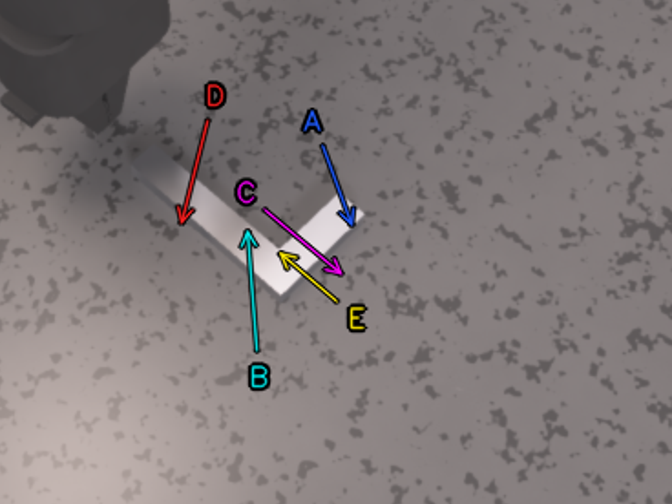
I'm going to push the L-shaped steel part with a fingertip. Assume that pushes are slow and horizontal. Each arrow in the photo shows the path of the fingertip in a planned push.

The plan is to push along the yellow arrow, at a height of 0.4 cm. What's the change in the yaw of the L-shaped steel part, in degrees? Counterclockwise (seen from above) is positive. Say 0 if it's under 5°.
0
